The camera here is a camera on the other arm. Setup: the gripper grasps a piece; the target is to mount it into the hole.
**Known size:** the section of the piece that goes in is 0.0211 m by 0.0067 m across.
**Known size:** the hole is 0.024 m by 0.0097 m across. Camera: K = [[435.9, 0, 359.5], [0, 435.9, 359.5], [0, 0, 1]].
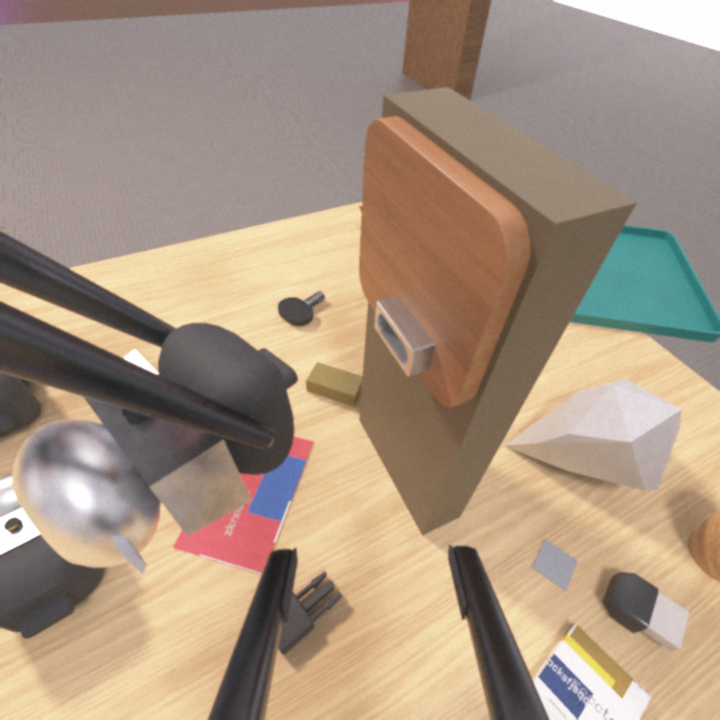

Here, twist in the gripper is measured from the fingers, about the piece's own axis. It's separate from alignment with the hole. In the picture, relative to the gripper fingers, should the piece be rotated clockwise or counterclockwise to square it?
It should be rotated counterclockwise.

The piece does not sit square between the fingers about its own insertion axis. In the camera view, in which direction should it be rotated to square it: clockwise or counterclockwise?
Counterclockwise

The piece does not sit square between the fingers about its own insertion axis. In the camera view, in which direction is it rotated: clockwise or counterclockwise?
Clockwise

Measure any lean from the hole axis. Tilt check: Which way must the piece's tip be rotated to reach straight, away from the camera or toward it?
The tip must be rotated 13° toward the camera.

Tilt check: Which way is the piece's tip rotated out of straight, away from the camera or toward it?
The tip is rotated 13° away from the camera.

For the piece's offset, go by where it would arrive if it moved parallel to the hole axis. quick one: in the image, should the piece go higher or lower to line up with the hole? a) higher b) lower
b

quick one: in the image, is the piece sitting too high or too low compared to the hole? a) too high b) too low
a

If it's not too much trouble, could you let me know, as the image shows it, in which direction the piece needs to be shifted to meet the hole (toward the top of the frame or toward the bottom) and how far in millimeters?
Toward the bottom of the frame, 3.3 mm

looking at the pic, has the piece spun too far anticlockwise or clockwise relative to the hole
anticlockwise

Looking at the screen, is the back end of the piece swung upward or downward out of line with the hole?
downward

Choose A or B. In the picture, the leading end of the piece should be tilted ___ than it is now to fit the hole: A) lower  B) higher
A

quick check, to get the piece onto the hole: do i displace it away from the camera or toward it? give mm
toward the camera, 4.8 mm
